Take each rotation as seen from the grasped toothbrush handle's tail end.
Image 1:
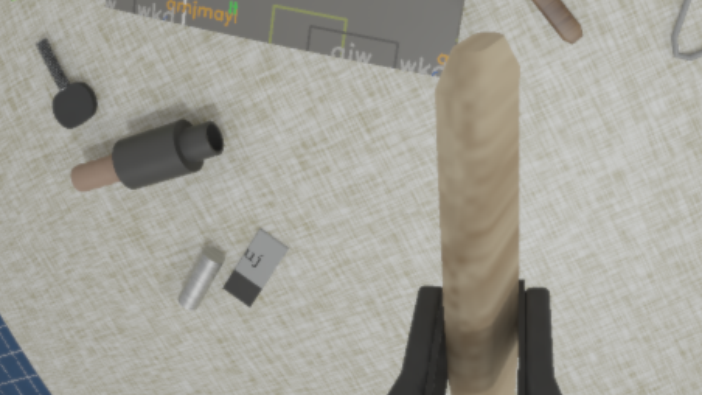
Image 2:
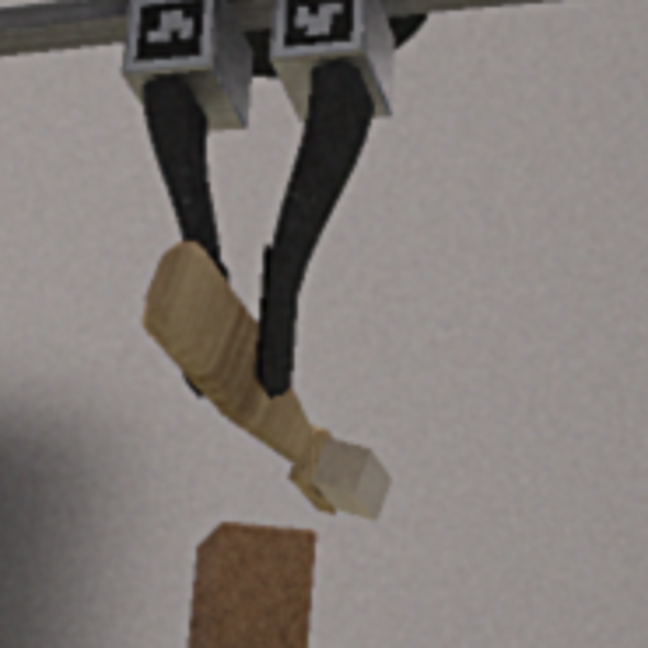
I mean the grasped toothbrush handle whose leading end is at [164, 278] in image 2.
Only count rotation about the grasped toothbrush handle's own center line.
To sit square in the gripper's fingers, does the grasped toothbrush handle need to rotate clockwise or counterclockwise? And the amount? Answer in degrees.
17° clockwise
